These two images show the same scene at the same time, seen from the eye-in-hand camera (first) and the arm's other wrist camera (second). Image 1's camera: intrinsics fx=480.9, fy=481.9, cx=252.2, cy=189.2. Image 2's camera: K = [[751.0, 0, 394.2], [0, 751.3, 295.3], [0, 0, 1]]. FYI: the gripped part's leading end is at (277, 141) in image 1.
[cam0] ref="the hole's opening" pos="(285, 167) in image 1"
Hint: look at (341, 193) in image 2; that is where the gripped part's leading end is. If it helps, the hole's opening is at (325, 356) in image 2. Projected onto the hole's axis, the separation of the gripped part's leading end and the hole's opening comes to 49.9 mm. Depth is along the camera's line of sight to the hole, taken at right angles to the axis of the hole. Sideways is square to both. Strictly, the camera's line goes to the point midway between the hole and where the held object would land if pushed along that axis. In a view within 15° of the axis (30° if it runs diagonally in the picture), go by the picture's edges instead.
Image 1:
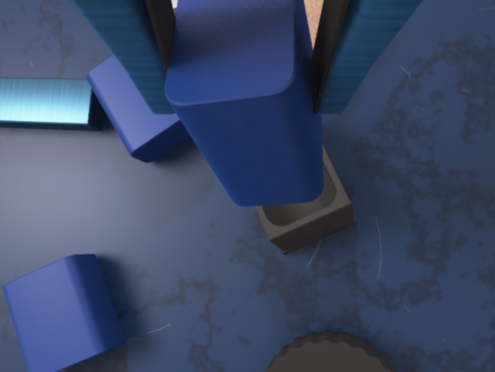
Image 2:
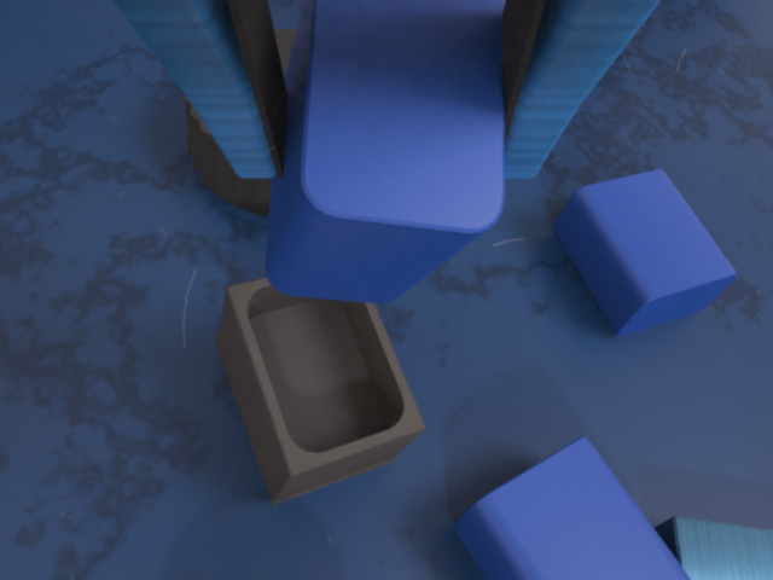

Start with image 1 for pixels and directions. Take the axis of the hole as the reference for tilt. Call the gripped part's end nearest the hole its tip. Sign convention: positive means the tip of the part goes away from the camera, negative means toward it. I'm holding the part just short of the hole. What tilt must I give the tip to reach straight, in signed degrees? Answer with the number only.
12
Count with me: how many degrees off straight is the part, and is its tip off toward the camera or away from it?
12 degrees, toward the camera.
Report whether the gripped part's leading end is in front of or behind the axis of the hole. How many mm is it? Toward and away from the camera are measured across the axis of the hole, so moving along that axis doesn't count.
10 mm in front
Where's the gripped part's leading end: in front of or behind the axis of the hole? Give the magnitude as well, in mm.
10 mm in front
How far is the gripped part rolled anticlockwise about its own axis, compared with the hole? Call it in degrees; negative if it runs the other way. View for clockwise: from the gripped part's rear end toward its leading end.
-21
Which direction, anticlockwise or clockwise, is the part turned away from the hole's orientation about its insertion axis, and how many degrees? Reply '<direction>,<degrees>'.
clockwise,21
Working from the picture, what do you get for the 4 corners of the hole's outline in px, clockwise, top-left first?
(232, 137), (297, 106), (342, 200), (272, 232)
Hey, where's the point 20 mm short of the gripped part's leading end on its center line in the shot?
(258, 89)
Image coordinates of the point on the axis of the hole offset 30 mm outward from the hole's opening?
(267, 138)
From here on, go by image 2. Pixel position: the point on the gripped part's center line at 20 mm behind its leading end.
(370, 143)
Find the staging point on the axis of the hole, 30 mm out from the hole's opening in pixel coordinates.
(353, 298)
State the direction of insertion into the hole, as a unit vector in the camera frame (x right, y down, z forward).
[-0.25, 0.41, 0.88]
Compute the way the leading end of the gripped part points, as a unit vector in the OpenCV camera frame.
[-0.26, 0.20, 0.95]
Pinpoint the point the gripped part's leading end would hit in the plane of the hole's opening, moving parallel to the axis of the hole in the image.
(298, 317)
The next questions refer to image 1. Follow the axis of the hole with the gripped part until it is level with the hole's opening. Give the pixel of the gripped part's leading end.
(303, 190)
